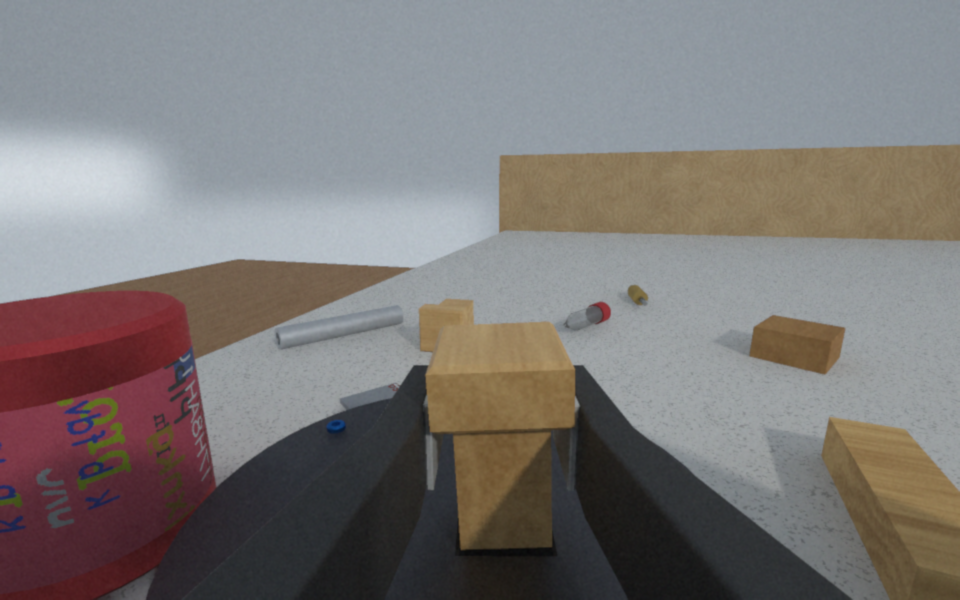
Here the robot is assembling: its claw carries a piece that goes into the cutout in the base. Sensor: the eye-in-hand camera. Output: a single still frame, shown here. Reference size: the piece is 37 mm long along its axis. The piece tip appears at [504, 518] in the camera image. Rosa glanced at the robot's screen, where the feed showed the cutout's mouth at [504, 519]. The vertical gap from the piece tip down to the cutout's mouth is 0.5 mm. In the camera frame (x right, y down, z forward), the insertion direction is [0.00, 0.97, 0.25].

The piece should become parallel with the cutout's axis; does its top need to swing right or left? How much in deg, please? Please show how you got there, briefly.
Leading end at [504, 518]
30 mm back along its center line: [499, 375]
If it were straight, that would be at [506, 375]
The difference has a component of 6.9 px left
At about 5.62 px/mm, that's 6.9 / 5.62 = 1.2 mm
Its top leans asin(1.2 / 30) = 2° that way, so its leading end points right
So: Right, 2°

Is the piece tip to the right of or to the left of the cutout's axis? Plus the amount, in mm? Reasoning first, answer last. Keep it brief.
Leading end at [504, 518], cutout at [504, 519]
Gap along the axis ≈ 0.5 mm
Pushed straight in, it lands at [504, 520]
Its miss has a component of 0.4 px right
Scale that way ≈ 5.14 px/mm
Offset = 0.4 / 5.14 = 0.1 mm
So: Right, 0.1 mm

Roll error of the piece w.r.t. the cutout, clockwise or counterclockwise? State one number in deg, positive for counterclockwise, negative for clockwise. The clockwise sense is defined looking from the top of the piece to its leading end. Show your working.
Across its leading end, its midline runs from [466, 519] to [542, 517]
Matched to the cutout, that would run from [466, 519] to [542, 517]
So it's rolled about 0°
So: 0

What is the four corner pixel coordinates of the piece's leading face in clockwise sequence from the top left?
[468, 494], [538, 492], [547, 547], [465, 549]

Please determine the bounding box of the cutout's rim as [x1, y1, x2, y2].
[458, 491, 553, 553]

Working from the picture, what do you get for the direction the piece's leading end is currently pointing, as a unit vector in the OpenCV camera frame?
[0.05, 0.97, 0.25]

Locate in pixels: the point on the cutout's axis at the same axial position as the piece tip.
[504, 517]

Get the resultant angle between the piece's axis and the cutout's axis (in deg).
2°

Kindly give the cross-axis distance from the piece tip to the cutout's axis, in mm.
0.3 mm
